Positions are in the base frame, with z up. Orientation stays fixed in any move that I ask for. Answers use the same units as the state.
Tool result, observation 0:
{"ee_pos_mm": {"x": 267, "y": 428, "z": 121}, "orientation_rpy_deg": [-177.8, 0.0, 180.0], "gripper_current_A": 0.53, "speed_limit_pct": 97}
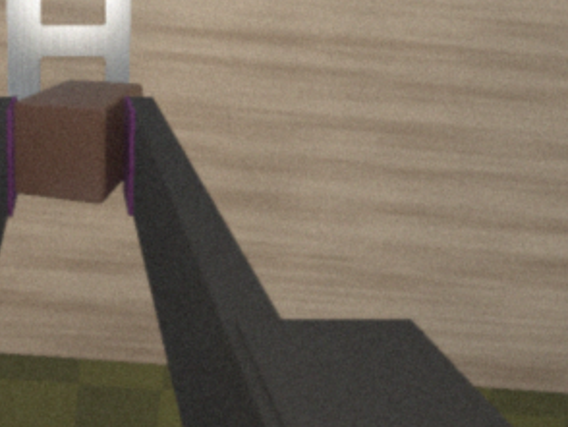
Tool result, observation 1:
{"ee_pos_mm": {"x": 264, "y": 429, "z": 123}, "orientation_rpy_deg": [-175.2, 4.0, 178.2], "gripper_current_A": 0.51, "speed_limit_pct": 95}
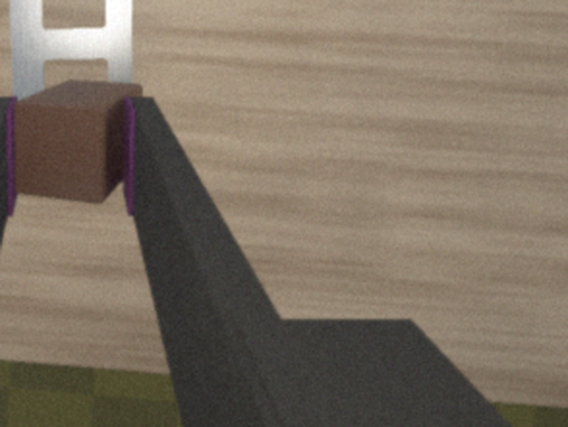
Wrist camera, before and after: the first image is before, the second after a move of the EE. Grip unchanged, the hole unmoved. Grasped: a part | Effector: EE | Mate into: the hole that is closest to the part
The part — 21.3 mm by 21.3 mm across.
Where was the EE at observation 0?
{"x": 267, "y": 428, "z": 121}
